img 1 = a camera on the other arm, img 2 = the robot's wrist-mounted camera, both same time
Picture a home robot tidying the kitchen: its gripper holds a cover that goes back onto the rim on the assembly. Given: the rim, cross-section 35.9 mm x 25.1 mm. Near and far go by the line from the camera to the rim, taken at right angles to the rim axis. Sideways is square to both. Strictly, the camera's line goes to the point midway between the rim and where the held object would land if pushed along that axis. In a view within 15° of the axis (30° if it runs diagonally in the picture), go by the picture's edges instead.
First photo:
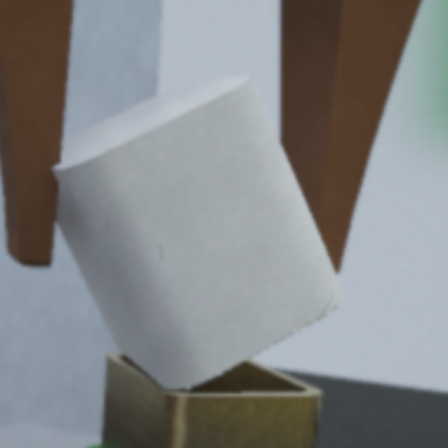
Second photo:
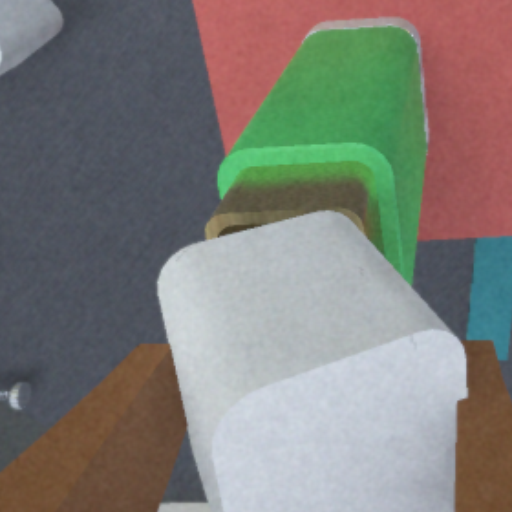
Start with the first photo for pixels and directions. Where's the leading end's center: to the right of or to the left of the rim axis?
right

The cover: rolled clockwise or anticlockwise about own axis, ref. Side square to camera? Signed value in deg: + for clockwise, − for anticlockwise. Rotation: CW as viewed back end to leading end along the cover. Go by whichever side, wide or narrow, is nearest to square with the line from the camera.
-13

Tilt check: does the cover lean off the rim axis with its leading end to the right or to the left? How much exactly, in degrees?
27° right

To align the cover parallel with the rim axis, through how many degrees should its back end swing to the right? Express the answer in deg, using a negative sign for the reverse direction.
27

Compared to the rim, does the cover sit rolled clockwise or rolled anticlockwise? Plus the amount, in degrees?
3° clockwise

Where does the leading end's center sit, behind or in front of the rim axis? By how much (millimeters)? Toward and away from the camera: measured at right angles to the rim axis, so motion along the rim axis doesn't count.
2 mm behind

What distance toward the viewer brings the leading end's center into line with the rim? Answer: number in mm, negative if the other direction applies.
2

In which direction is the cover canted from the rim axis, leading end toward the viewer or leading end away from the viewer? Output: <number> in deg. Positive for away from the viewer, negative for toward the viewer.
12
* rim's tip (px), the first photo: (207, 372)
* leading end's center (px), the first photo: (222, 322)
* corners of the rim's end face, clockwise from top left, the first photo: (101, 351), (238, 353), (330, 395), (168, 396)
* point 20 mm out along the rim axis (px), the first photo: (216, 245)
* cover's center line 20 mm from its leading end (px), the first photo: (170, 208)
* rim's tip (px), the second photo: (298, 305)
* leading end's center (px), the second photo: (275, 341)
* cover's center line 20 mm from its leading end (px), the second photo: (317, 420)
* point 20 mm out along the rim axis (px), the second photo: (269, 391)
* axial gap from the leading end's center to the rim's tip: 8 mm
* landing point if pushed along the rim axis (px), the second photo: (285, 310)
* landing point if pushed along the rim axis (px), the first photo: (218, 371)

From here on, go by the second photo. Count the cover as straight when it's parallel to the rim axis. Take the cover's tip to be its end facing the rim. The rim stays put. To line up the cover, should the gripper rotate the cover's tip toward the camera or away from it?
Rotate the tip 13° toward the camera.
